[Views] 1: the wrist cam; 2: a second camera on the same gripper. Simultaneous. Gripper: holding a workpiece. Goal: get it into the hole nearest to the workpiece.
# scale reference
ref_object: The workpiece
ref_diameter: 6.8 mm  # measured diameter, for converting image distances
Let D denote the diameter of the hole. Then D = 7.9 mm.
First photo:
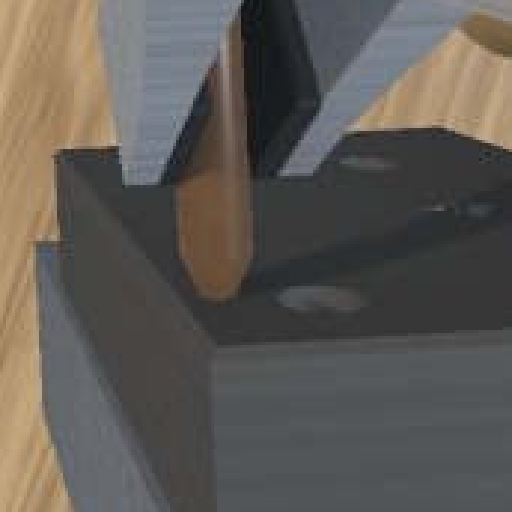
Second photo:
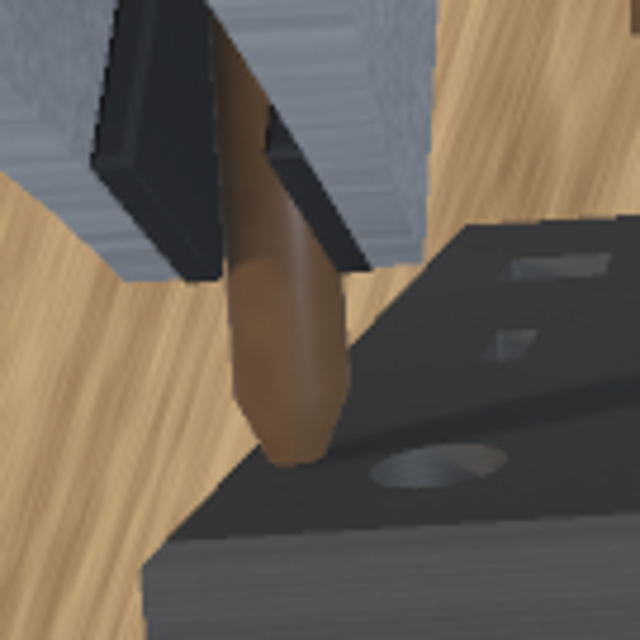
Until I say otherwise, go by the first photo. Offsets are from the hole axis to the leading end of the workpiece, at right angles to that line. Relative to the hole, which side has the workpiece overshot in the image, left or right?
Left
